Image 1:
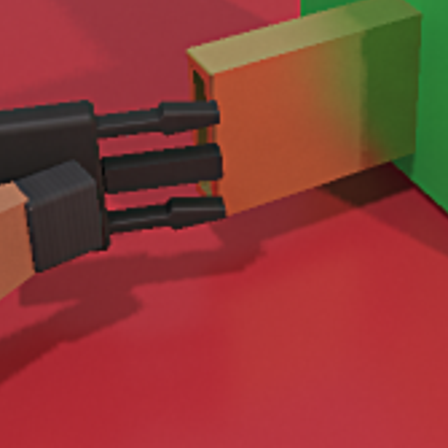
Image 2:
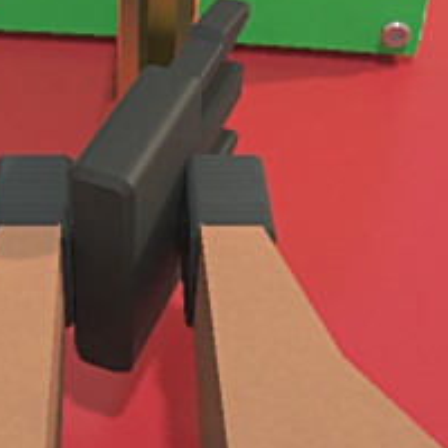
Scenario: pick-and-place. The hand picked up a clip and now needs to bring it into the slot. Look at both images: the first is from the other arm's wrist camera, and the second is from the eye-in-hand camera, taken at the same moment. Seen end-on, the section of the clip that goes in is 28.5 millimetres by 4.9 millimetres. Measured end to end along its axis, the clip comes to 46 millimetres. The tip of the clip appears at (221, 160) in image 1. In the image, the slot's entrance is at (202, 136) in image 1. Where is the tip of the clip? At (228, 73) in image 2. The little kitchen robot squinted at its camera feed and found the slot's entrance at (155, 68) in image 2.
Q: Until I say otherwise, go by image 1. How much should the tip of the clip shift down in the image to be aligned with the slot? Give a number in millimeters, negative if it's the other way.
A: -6

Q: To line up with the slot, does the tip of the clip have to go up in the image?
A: Yes

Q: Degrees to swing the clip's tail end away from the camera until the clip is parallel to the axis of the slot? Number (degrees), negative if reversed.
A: -15.0

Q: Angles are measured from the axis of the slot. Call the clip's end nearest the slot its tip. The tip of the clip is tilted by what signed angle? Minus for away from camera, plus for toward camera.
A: +15.0°

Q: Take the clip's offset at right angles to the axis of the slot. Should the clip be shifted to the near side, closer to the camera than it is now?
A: No

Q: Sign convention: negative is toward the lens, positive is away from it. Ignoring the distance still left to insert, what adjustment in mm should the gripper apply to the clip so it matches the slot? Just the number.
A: 9

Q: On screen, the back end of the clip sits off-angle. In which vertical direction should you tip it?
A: Down

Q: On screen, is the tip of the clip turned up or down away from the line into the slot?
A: down

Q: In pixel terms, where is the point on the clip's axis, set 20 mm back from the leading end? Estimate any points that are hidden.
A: (121, 173)

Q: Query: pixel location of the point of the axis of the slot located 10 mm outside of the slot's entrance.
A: (158, 149)

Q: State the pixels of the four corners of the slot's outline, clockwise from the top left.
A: (192, 68), (205, 80), (211, 200), (200, 187)

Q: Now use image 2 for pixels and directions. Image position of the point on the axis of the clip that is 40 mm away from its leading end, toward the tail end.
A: (119, 251)

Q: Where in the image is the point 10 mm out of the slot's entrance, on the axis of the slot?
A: (151, 108)

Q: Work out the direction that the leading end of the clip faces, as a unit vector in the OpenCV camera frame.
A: [0.40, -0.58, 0.70]

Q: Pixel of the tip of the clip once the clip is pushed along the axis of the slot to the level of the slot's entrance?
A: (228, 70)

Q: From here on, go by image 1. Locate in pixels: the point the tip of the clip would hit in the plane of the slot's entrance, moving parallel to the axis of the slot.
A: (226, 159)

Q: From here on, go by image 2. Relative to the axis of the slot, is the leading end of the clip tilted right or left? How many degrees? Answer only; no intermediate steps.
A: Right, 17.9°

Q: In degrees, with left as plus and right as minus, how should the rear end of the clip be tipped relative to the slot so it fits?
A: -17.9°
